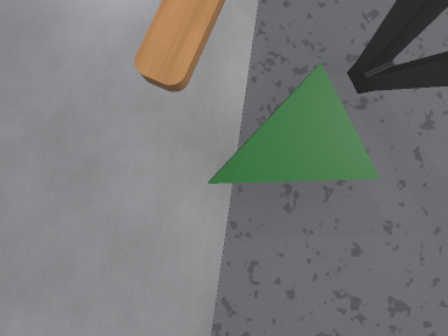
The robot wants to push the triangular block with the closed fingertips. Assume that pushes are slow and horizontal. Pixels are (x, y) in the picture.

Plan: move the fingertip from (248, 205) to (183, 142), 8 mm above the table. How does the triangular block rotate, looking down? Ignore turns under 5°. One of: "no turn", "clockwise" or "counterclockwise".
clockwise
